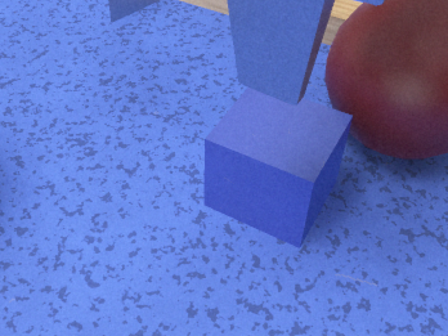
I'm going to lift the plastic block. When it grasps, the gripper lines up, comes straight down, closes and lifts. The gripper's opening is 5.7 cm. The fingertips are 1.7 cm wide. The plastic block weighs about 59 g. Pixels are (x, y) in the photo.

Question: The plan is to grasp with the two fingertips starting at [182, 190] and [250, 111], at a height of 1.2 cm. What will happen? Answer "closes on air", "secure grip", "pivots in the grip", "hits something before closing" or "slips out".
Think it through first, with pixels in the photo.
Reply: Way in: clear.
The fingers overlap it by 2.6 cm from their tips.
Width at the pads: 3.9 cm
Once gripped, the pads press on it head-on.
Weight: about 59 g
Center of mass: [275, 161], 2.1 cm horizontally from the middle of where it's gripped
The pads can hold that.
Answer: secure grip
